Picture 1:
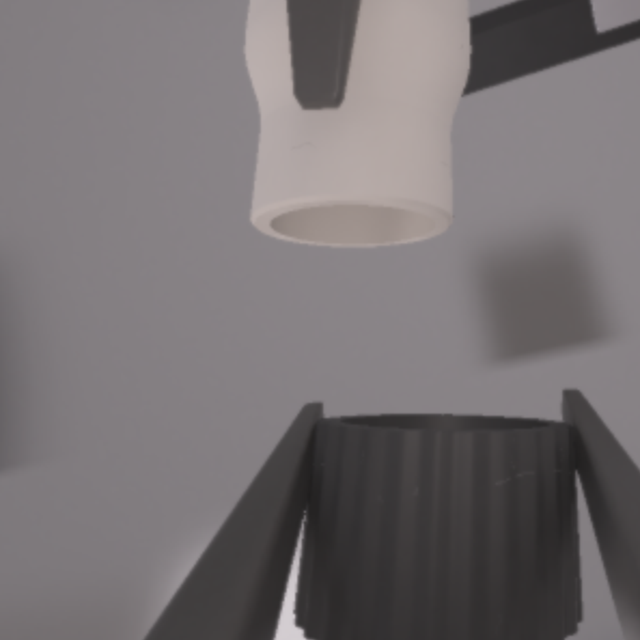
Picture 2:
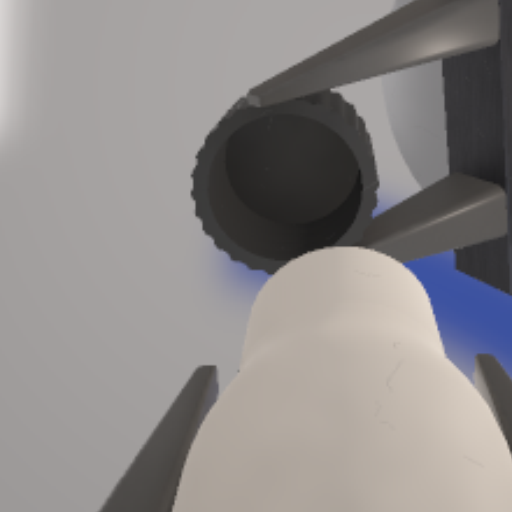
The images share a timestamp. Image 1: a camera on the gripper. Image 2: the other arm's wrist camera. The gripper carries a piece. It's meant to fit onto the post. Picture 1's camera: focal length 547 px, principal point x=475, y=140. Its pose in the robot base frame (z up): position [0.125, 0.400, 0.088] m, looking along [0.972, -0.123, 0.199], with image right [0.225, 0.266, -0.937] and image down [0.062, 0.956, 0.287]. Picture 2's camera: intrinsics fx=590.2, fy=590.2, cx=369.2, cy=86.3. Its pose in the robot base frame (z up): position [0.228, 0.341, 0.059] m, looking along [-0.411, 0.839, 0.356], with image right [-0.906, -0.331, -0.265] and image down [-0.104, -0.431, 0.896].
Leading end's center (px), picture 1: x=446, y=421
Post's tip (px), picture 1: x=355, y=227
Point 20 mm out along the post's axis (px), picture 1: x=348, y=390
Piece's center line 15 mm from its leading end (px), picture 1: x=441, y=560
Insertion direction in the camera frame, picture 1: [-0.05, -0.92, 0.38]
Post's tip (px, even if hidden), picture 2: x=341, y=327
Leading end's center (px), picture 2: x=285, y=189
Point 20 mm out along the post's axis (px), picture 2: x=338, y=255
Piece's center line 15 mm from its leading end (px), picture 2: x=292, y=163
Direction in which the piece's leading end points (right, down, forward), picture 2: [0.05, 0.18, -0.98]
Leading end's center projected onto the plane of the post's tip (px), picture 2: x=274, y=262
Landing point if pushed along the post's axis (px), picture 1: x=442, y=237

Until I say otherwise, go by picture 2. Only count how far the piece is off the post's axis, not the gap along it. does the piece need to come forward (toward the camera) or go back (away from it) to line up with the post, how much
back, 10.2 mm

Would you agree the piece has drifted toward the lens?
Yes

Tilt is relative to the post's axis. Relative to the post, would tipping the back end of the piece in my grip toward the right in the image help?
No

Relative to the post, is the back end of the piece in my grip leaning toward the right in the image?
Yes

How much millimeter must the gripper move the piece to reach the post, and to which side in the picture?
9.8 mm to the right

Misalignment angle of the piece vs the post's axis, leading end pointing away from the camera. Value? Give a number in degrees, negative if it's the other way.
-3.5
